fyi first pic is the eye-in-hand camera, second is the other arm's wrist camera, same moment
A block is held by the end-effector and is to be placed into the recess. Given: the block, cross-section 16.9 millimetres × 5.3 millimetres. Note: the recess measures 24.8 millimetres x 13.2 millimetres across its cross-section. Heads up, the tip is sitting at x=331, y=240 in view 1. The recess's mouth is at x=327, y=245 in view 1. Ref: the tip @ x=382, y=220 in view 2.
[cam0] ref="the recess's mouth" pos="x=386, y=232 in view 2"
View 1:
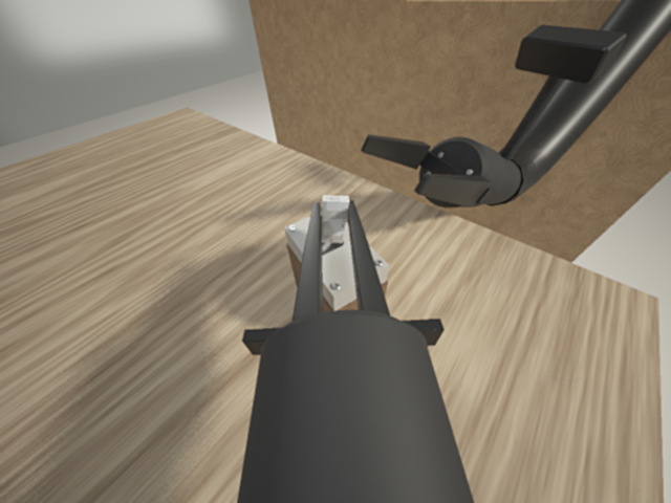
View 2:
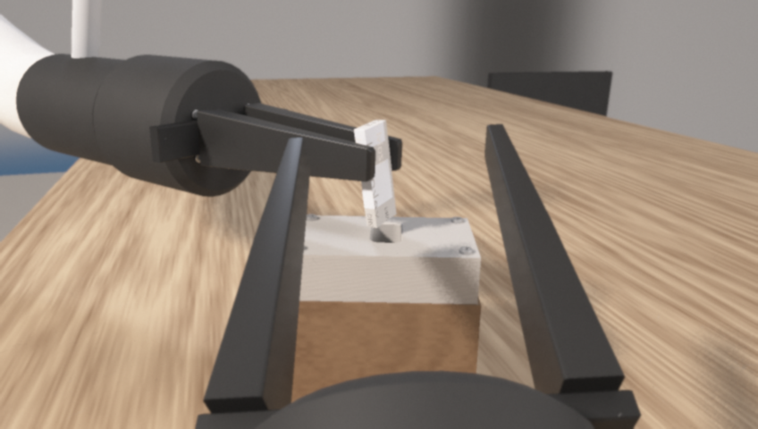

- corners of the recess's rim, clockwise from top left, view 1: x=310, y=246, x=336, y=234, x=345, y=244, x=318, y=257
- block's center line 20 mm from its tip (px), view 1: x=333, y=222
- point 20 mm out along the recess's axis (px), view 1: x=326, y=227
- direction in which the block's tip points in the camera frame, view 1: [-0.06, 0.62, 0.78]
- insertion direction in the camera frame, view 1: [0.04, 0.69, 0.73]
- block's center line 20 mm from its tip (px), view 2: x=376, y=177
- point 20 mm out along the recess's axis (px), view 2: x=387, y=189
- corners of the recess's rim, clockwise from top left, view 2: x=373, y=222, x=401, y=223, x=401, y=242, x=370, y=241
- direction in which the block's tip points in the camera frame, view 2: [0.11, 0.92, 0.37]
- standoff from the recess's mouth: 0.65 cm
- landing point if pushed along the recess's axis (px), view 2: x=381, y=233
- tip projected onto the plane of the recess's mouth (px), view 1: x=331, y=245
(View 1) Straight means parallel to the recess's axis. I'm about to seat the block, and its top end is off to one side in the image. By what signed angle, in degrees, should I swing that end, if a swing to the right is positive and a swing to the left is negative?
-5°
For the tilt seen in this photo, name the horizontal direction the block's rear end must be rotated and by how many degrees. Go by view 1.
Left, 5°
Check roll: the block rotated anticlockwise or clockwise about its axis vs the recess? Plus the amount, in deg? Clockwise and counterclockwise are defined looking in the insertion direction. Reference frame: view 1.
clockwise, 30 deg
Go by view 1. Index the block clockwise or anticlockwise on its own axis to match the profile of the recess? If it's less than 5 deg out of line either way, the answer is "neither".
anticlockwise
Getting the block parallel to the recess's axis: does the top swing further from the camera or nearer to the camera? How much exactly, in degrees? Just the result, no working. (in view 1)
further, 5 deg
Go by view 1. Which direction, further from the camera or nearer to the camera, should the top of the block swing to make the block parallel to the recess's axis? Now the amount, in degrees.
further, 5 deg
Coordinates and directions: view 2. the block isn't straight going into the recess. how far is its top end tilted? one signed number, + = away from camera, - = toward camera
-2°
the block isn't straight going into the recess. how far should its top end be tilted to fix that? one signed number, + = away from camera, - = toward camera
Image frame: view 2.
+2°
